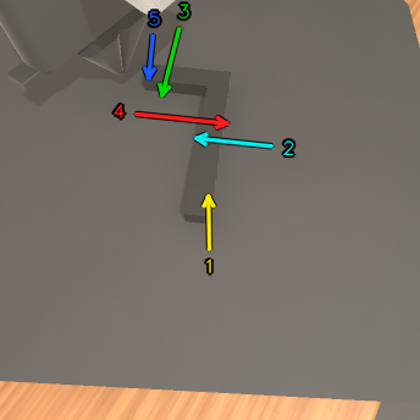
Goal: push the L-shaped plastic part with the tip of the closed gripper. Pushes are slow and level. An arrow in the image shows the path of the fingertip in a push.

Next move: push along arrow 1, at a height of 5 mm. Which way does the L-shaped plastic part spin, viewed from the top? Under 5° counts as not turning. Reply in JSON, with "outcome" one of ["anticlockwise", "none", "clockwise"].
{"outcome": "none"}
